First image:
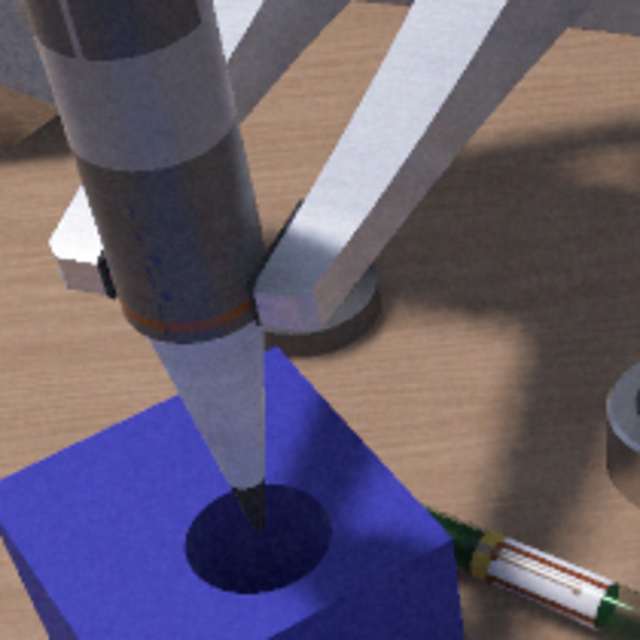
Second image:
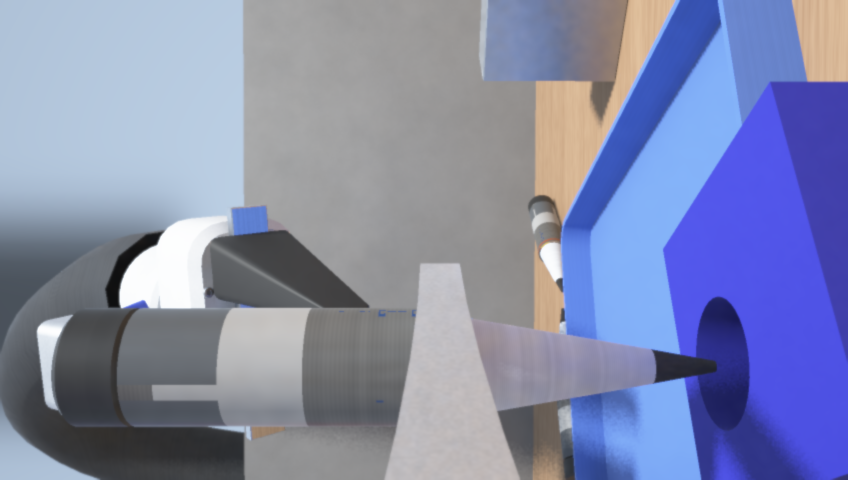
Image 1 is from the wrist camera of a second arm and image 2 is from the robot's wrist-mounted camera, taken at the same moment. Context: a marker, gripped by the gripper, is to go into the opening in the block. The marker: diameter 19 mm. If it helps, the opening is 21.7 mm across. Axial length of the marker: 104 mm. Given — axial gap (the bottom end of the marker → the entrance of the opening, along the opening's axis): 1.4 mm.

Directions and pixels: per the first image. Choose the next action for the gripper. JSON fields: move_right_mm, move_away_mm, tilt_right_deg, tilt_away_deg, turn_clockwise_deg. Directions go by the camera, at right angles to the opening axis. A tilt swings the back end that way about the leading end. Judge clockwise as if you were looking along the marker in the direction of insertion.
{"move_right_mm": -0.6, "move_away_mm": -1.0, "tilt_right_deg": 0, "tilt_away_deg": 0, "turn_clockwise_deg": 0}
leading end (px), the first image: [259, 525]
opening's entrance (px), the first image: [258, 537]
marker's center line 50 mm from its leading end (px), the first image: [182, 238]
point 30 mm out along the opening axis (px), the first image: [215, 381]
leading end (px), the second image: [714, 366]
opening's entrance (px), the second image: [720, 362]
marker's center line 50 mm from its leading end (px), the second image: [408, 366]
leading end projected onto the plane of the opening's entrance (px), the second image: [723, 366]
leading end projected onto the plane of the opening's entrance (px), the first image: [261, 531]
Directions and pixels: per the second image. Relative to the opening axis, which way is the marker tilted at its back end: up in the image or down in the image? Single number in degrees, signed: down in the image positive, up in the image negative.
0.2
